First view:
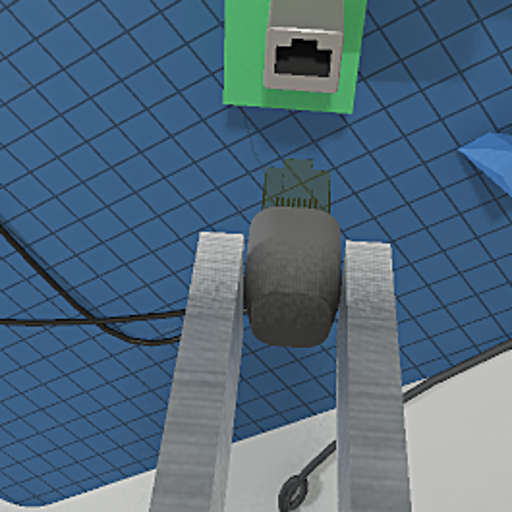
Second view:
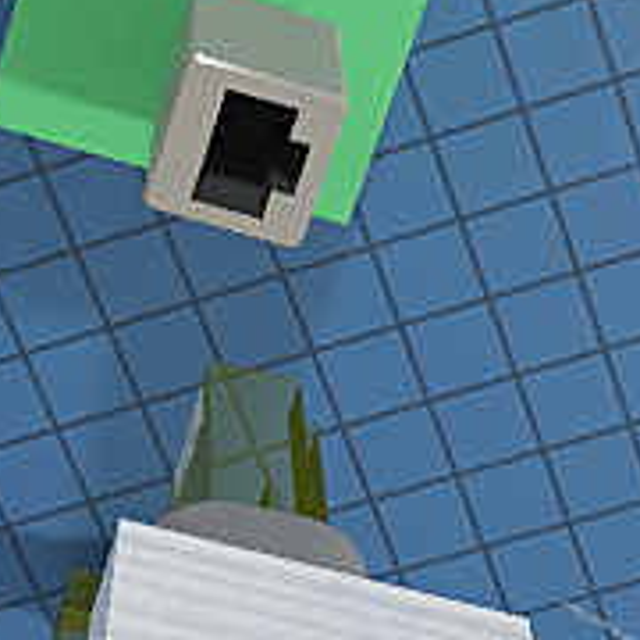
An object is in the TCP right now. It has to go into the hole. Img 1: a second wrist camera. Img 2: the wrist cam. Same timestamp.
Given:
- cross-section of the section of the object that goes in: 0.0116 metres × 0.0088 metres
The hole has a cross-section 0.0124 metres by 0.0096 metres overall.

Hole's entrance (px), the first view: (302, 61)
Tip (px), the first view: (297, 182)
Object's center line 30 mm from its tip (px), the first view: (291, 306)
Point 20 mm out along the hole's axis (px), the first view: (299, 115)
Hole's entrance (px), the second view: (244, 154)
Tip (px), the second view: (233, 435)
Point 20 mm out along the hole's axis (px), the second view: (241, 272)
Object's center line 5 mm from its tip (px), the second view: (235, 485)
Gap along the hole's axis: 40 mm
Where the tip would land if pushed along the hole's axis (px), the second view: (241, 156)
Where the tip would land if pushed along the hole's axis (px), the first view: (303, 62)
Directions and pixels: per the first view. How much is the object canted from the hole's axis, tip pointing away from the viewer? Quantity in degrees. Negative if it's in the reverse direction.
3
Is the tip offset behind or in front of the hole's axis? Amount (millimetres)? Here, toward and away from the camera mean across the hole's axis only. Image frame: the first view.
0 mm
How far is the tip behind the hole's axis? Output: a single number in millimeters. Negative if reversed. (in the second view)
0
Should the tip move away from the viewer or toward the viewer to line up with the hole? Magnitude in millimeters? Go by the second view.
0 mm
